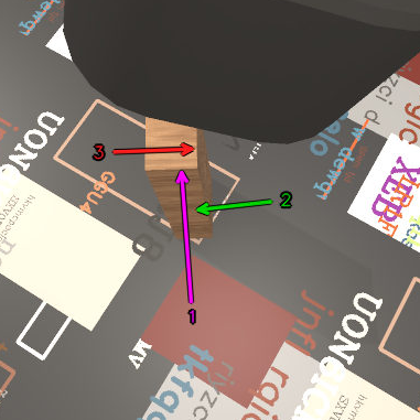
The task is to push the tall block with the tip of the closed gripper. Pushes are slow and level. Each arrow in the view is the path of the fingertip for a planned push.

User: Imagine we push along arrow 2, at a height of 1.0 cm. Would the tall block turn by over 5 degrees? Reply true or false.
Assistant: true
